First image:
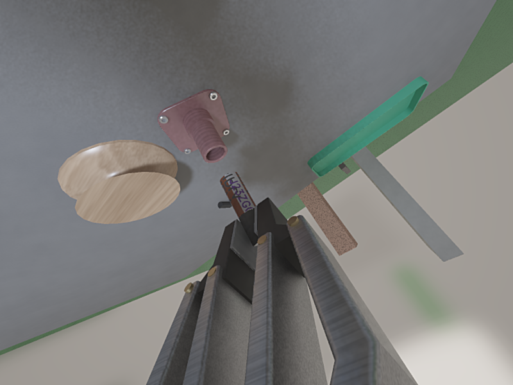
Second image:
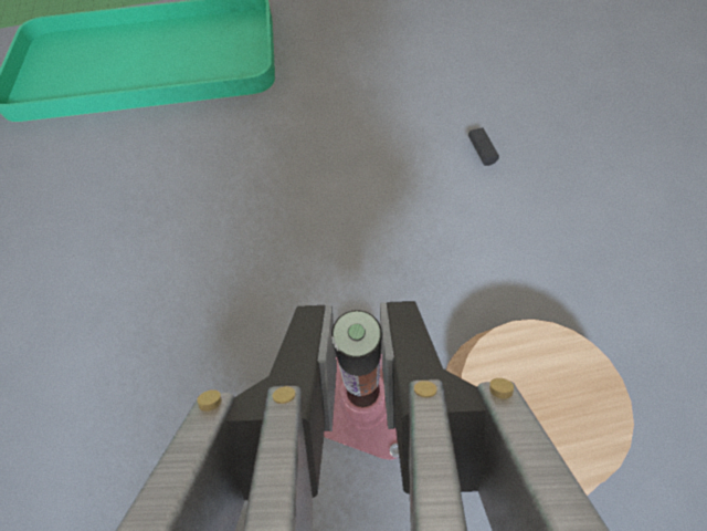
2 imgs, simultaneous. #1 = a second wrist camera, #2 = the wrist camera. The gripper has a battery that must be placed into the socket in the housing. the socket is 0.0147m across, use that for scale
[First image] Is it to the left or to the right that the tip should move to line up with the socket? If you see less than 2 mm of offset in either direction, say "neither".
neither

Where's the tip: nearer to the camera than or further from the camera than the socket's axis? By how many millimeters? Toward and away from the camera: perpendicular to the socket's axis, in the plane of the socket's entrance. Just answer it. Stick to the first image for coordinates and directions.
Further, 0.1 mm

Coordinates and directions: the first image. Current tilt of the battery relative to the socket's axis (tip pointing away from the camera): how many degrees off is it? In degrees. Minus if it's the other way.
0
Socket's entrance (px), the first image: (216, 154)
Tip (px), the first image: (228, 177)
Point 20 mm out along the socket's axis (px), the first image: (227, 175)
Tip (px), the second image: (361, 376)
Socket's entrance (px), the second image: (362, 389)
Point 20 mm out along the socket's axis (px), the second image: (361, 378)
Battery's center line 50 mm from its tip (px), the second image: (356, 333)
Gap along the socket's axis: 21.8 mm
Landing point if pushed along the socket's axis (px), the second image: (362, 389)
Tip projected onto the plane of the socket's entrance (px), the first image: (216, 154)
